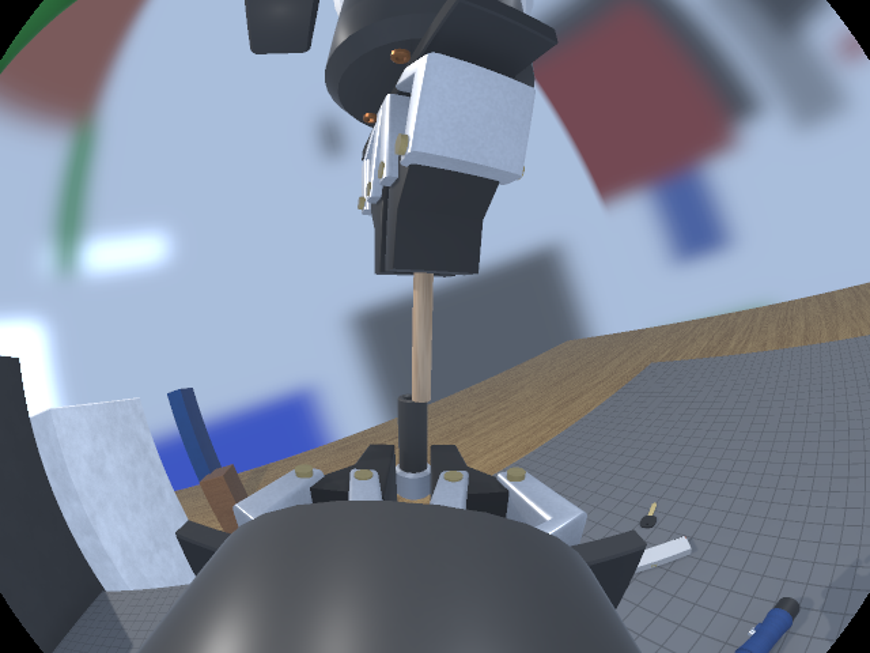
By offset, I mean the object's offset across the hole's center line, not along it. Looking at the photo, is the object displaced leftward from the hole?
No
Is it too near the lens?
Yes
